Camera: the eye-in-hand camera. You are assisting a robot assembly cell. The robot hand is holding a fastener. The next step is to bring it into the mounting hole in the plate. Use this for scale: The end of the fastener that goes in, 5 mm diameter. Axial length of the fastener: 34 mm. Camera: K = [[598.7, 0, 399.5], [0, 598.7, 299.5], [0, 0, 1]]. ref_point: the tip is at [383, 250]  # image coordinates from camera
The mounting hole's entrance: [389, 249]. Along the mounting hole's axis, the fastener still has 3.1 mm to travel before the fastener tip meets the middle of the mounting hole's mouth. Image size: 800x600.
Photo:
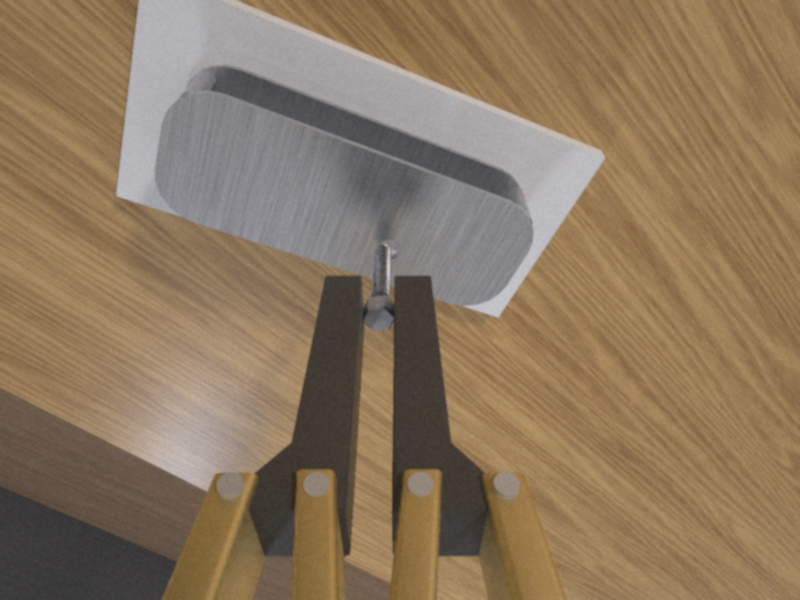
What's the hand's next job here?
Swing the fastener's rear end 3 degrees away from the camera, pivoting on its tip. Move the fastener 1.8 mm right and 1.8 mm away from the camera. Then guide it straight in.

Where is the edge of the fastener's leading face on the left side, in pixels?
[375, 250]

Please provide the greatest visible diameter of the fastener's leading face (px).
16

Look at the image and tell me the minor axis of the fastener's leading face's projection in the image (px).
14

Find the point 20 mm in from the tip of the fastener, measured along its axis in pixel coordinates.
[380, 288]

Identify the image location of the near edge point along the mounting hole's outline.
[389, 241]

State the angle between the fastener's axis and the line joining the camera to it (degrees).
31

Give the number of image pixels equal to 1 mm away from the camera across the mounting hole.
2.7

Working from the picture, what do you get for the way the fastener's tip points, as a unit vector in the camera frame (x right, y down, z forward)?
[0.01, -0.59, 0.81]

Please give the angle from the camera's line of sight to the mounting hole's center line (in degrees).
35

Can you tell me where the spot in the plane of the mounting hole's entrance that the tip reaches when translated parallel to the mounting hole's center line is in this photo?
[383, 244]
